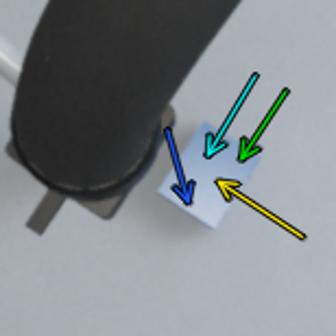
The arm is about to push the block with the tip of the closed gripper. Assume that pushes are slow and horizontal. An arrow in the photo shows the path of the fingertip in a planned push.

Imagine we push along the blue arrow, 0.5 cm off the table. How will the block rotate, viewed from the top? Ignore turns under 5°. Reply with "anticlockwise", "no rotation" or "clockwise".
anticlockwise
